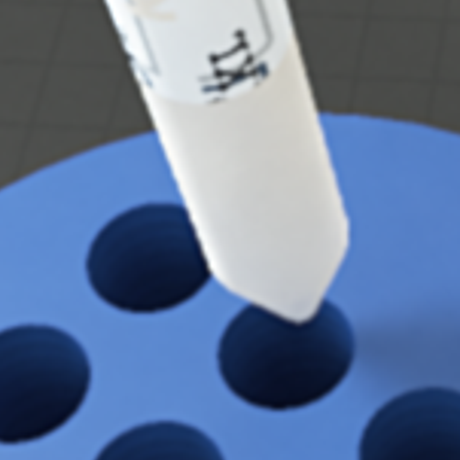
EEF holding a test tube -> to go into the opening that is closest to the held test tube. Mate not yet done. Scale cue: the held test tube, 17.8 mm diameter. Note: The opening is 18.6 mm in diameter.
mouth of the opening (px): x=286, y=349
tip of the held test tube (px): x=299, y=306
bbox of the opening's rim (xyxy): [217, 291, 355, 410]
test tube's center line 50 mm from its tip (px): x=223, y=77
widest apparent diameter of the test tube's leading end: 34 px
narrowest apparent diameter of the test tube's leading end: 28 px
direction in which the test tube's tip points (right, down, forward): [0.11, 0.57, 0.81]
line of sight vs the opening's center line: 33°
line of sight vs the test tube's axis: 33°
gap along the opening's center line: 7.0 mm
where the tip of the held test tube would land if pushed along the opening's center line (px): x=307, y=334
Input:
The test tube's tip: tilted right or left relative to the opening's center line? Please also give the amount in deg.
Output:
right, 2°
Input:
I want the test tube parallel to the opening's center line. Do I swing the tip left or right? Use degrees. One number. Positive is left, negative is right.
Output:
2
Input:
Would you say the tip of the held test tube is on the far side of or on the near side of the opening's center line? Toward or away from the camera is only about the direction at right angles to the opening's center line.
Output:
far side
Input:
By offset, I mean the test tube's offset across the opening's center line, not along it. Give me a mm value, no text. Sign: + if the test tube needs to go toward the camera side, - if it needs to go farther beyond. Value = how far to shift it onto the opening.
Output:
1.5
